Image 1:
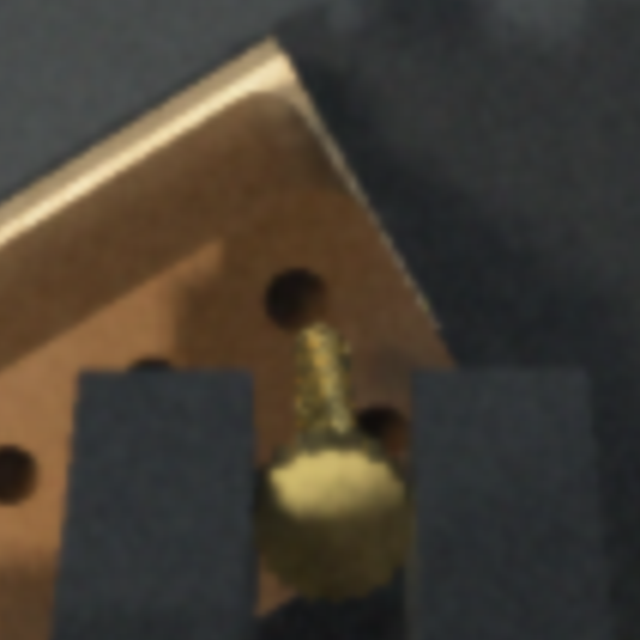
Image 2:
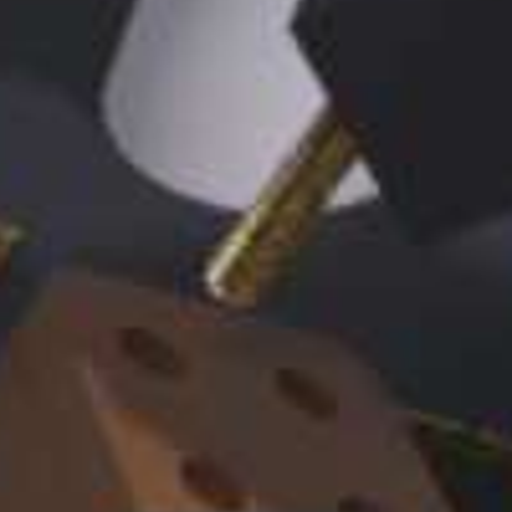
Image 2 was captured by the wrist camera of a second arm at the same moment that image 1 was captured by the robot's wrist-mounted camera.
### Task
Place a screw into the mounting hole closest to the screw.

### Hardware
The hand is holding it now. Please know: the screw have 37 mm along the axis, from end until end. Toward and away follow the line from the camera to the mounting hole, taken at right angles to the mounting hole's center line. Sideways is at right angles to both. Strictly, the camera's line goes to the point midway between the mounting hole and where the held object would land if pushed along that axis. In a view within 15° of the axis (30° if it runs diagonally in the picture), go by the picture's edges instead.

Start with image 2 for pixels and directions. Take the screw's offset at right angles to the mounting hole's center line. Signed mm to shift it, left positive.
2 mm
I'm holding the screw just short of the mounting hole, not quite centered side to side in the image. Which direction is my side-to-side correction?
Leftward.
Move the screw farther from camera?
No
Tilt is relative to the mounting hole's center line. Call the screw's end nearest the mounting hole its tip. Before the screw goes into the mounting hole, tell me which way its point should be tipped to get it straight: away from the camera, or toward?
Toward
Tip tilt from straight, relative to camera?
7° away from the camera.
